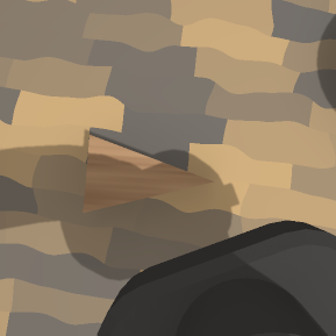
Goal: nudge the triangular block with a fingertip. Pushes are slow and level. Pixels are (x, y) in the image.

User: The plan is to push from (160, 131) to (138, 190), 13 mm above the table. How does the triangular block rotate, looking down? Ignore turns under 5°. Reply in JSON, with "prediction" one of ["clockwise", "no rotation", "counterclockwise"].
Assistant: {"prediction": "clockwise"}
